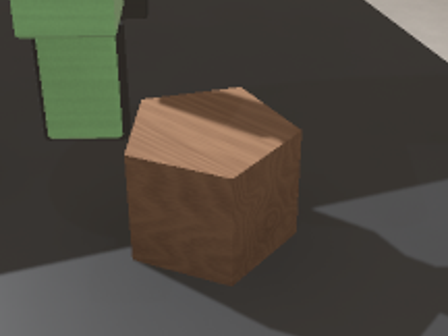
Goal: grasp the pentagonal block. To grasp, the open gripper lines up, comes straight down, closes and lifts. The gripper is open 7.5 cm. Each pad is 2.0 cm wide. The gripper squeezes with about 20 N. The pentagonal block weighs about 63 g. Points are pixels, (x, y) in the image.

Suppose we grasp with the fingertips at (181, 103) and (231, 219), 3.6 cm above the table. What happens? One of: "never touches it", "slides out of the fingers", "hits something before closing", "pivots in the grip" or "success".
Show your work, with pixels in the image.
Way in: clear.
The fingers overlap it by 0.8 cm from their tips.
Width at the pads: 5.7 cm
Once gripped, the pads press on it head-on.
Weight: about 63 g
Center of mass: (208, 180), 0.4 cm horizontally from the middle of where it's gripped
The pads can hold that.
Answer: success
